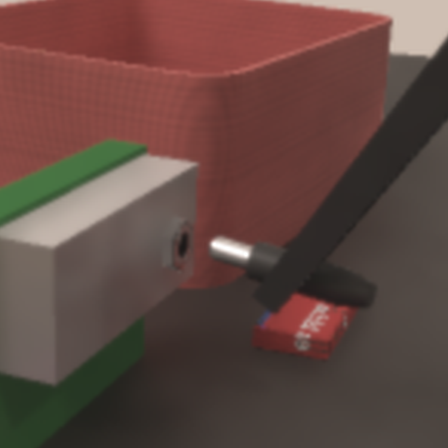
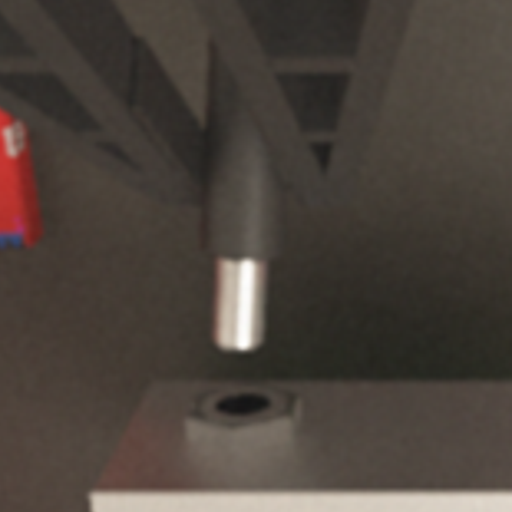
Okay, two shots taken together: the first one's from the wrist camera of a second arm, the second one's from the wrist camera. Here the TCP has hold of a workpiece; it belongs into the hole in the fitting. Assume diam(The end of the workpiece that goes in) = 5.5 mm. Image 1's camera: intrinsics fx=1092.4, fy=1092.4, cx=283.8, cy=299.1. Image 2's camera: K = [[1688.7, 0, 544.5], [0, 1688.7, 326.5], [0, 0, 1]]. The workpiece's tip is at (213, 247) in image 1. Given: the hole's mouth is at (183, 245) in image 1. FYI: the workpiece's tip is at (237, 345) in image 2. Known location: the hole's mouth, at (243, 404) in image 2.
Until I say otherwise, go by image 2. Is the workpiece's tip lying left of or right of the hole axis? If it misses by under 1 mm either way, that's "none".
none
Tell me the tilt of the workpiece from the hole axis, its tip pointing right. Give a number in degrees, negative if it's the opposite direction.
-7
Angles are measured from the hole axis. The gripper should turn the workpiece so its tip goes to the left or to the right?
So the tip goes to the right.
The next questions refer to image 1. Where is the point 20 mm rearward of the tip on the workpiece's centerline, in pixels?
(290, 271)
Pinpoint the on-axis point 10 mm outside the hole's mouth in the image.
(222, 252)
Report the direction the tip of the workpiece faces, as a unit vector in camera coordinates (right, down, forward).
[-0.89, -0.29, 0.34]
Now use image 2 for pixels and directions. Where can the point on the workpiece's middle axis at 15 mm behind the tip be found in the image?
(244, 212)
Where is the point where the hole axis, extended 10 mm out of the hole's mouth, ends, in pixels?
(237, 321)
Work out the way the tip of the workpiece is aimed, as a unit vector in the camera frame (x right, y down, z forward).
[-0.10, 0.95, 0.30]
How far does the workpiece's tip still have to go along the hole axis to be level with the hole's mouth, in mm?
7.5 mm
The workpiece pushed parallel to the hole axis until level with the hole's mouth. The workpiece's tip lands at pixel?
(241, 407)
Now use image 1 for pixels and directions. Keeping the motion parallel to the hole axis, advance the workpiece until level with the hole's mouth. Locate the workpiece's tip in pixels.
(183, 241)
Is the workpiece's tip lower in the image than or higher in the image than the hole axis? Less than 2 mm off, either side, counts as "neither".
neither
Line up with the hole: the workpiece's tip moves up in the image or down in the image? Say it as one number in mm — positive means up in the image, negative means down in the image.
-0.8
